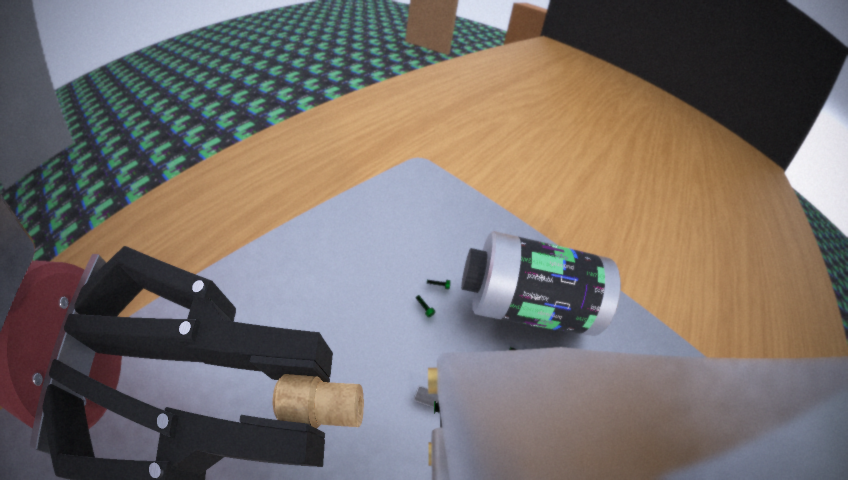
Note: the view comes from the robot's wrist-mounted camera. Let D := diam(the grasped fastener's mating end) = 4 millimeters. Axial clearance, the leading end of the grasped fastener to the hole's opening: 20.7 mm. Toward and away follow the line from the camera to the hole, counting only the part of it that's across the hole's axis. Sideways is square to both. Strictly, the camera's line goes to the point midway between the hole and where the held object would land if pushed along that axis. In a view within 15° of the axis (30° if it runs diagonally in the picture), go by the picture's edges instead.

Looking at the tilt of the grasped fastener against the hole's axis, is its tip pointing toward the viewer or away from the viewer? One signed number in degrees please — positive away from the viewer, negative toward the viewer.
0

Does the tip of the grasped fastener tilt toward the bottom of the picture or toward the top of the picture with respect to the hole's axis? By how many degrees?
0°

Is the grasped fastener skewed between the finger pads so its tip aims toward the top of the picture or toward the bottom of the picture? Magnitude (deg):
Unclear from this view: somewhere between 37° up and 12° down. A closer look or another angle would help.

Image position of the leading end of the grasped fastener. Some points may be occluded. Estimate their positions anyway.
[433, 407]

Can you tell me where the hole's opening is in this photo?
[360, 405]

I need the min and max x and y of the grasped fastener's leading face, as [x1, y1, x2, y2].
[433, 400, 434, 414]

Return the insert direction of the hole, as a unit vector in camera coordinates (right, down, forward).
[-1.00, 0.01, 0.01]

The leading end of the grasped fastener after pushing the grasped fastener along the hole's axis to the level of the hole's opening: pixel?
[360, 406]
